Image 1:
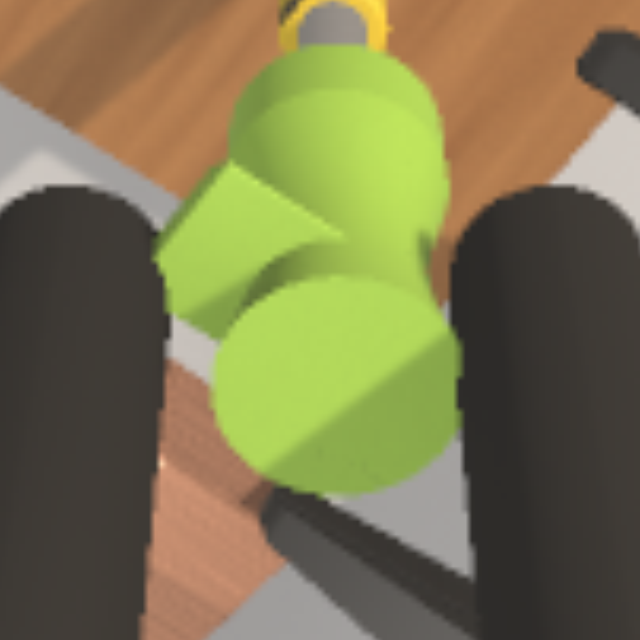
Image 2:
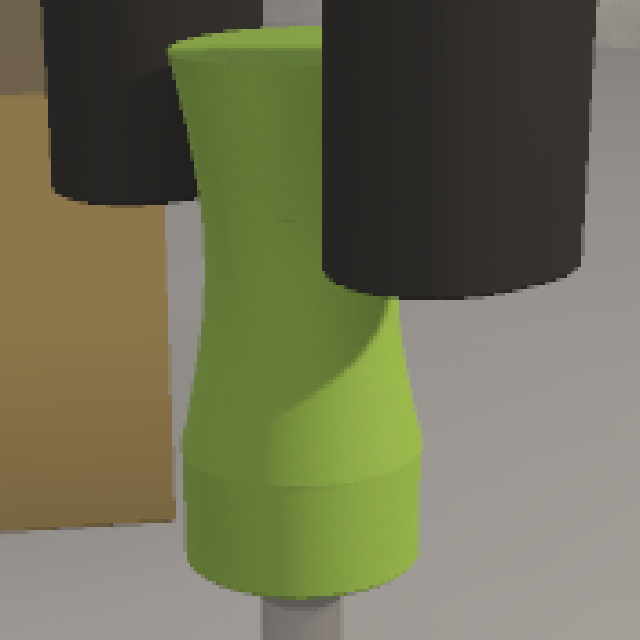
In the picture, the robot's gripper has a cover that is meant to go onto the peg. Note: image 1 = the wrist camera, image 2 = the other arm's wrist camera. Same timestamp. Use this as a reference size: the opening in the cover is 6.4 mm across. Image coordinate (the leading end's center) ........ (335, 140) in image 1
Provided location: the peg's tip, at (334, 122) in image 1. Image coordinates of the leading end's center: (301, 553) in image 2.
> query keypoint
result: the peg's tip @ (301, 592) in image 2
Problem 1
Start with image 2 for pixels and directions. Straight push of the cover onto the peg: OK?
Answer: Yes. It's lined up and straight, so guide it straight on.
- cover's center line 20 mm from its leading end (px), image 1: (337, 270)
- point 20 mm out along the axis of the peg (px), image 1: (337, 248)
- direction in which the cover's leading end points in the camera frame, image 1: [0.00, -0.52, 0.86]
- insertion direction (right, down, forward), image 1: [0.00, -0.52, 0.86]
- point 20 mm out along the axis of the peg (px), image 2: (300, 324)
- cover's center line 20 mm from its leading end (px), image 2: (299, 279)
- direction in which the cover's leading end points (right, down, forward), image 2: [0.04, 0.90, 0.43]
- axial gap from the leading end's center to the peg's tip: 3.1 mm
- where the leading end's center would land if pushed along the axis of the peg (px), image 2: (301, 592)
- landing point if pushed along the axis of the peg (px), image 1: (334, 122)
